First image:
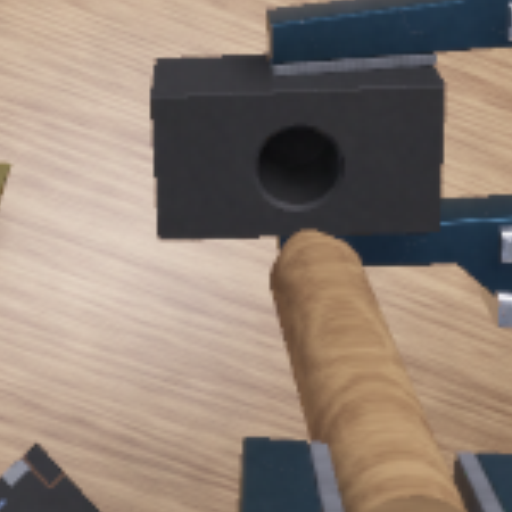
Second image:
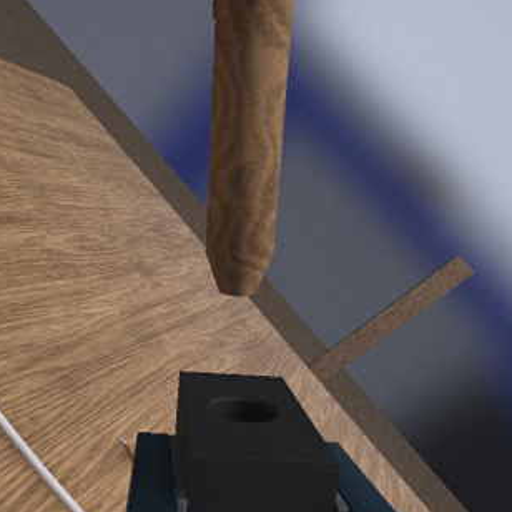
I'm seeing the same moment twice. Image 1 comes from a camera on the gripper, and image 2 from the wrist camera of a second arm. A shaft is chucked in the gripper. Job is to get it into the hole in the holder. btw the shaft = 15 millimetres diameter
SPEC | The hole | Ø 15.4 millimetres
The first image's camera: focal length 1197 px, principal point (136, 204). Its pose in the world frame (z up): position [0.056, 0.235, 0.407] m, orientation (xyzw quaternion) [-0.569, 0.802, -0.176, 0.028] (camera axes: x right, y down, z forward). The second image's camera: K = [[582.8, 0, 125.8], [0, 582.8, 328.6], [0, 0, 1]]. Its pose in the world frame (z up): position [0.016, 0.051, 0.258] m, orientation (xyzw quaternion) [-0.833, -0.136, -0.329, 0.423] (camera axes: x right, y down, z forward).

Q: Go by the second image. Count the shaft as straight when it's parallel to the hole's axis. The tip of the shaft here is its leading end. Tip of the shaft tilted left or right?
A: Right
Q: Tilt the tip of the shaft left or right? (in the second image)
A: Left
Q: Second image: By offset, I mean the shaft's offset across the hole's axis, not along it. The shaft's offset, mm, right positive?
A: -3.9 mm
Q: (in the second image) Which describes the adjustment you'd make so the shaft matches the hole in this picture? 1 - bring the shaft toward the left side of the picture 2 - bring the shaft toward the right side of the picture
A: 2
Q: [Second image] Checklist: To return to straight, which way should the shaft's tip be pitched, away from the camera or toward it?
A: The tip should be pitched 5.1° toward the camera.
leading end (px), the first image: (307, 251)
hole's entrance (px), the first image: (298, 168)
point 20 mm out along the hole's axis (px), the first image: (306, 211)
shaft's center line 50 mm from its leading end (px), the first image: (368, 431)
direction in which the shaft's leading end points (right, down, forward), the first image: [-0.03, -0.43, 0.90]
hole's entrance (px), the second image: (242, 408)
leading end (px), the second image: (236, 291)
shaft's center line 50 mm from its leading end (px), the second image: (251, 51)
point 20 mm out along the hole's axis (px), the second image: (250, 327)
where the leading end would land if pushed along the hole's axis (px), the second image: (226, 406)
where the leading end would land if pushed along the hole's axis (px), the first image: (296, 187)
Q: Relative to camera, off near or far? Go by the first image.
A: Far
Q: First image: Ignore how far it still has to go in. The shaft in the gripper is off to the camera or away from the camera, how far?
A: Away from the camera, 3.8 mm.
